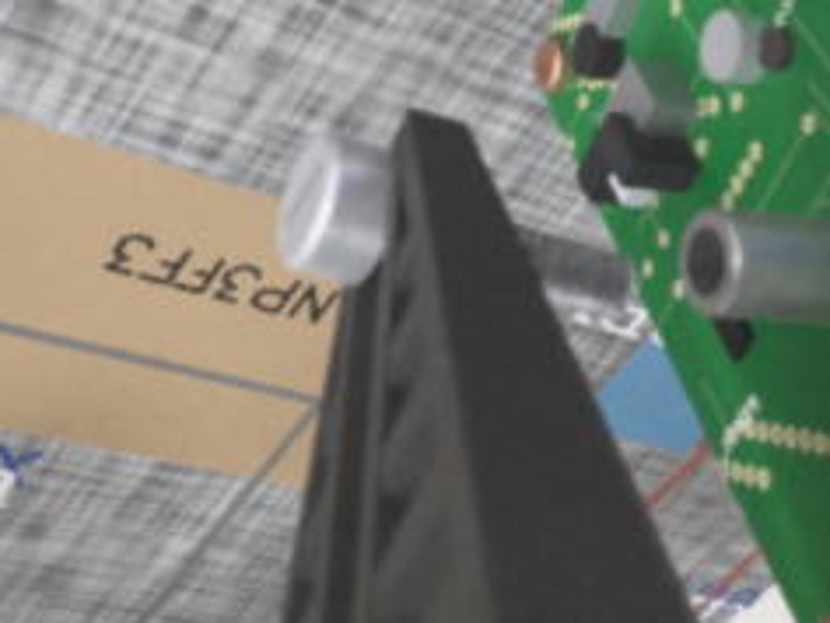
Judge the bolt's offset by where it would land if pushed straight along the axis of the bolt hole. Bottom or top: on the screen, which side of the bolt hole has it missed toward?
bottom
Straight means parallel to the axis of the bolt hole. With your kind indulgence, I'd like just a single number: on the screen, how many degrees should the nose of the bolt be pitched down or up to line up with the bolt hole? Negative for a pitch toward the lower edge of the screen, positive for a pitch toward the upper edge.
+11°
